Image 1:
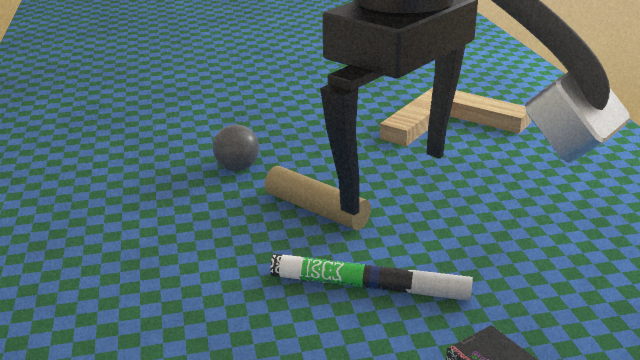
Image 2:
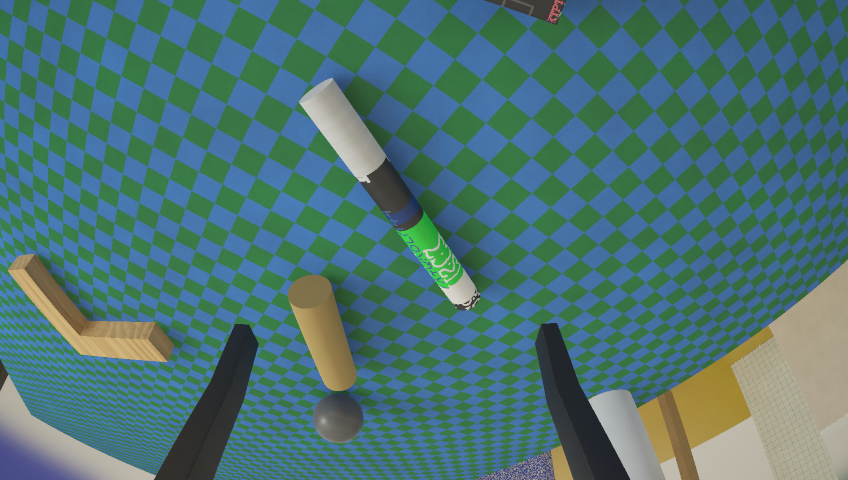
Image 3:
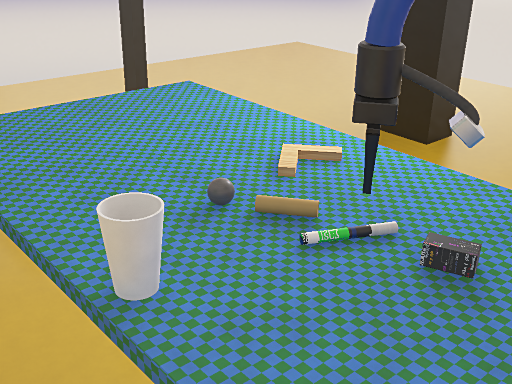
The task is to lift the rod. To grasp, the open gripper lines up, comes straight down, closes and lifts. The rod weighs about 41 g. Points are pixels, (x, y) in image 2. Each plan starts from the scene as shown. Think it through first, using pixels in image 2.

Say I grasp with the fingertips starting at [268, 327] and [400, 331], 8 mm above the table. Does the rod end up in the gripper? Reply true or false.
Way in: clear.
The fingers overlap it by 18 mm from their tips.
Width at the pads: 24 mm
Once gripped, the pads press on it head-on.
Weight: about 41 g
Center of mass: [326, 339], 3 mm horizontally from the middle of where it's gripped
The pads can hold that.
Answer: true

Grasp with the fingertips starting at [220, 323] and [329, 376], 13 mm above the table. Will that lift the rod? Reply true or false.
Way in: a finger hits the rod at [337, 390].
Answer: false
